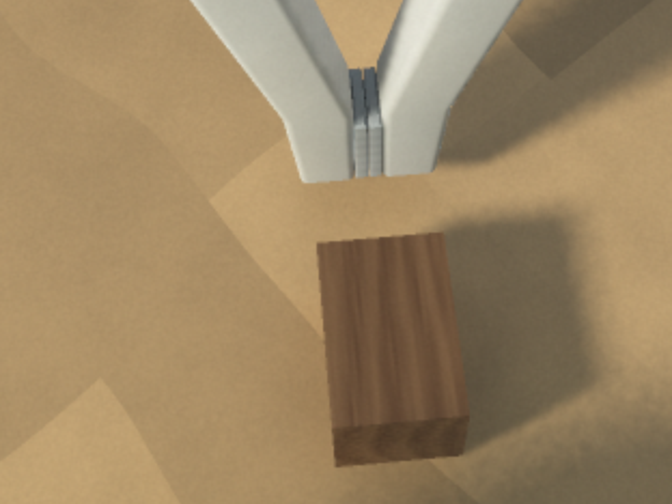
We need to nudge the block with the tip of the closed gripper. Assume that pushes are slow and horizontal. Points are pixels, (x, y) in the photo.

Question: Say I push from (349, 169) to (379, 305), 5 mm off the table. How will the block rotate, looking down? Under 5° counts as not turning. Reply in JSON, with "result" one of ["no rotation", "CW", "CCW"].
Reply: {"result": "no rotation"}
